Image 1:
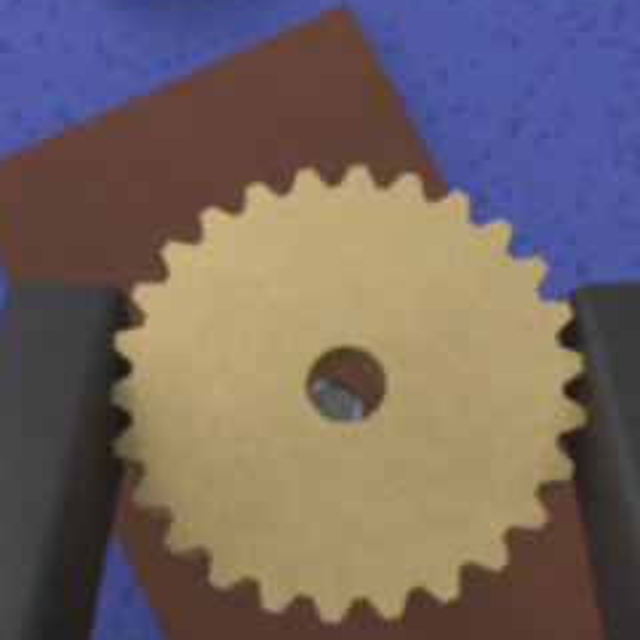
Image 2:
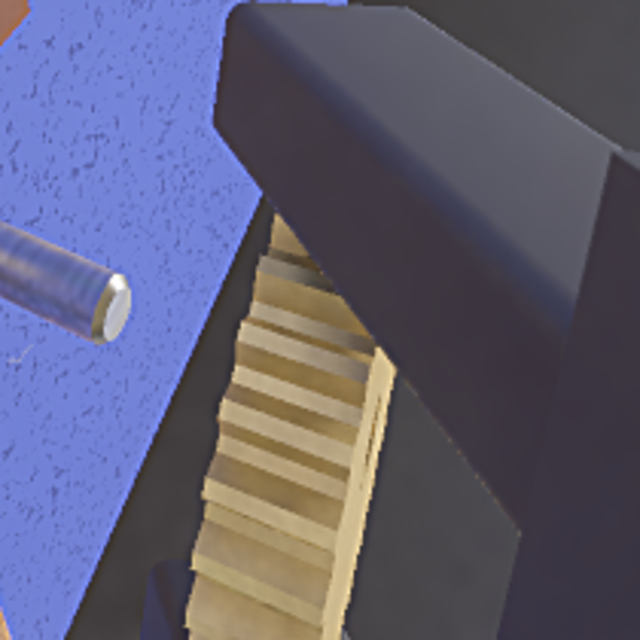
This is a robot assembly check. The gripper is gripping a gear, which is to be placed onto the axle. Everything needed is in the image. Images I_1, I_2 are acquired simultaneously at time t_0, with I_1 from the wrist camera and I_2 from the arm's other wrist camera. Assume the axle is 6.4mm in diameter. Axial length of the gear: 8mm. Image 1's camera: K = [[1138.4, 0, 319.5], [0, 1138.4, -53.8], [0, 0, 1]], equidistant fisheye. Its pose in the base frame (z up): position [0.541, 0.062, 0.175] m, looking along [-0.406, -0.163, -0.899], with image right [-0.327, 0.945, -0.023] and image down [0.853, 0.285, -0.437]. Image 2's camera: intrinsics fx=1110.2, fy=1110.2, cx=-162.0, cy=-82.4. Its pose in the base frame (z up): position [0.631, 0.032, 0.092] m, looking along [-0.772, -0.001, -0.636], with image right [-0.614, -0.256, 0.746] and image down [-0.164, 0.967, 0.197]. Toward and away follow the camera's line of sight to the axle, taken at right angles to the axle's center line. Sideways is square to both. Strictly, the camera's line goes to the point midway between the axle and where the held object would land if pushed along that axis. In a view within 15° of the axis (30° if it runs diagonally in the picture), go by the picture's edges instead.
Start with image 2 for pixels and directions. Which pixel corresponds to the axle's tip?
[118, 313]
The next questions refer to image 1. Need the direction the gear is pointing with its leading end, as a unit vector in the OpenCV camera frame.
[0.04, 0.57, 0.82]
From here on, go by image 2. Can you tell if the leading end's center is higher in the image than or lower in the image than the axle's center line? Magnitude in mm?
1.5 mm lower
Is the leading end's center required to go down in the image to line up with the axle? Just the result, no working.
No
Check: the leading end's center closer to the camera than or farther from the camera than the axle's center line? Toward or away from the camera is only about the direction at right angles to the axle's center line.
Farther
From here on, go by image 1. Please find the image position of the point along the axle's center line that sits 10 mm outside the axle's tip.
[329, 403]
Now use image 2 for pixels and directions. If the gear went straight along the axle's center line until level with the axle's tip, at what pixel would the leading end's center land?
[115, 331]
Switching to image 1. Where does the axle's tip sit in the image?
[330, 408]
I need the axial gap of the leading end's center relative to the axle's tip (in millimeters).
13.0
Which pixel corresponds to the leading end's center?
[347, 402]
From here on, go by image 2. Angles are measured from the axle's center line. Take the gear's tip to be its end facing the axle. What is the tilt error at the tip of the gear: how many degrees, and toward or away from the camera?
7° toward the camera
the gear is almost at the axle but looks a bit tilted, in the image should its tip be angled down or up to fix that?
its tip should be angled up.
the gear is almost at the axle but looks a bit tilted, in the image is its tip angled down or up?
its tip is angled down.
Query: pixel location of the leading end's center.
[263, 402]
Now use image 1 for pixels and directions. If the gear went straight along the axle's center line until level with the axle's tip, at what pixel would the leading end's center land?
[347, 408]
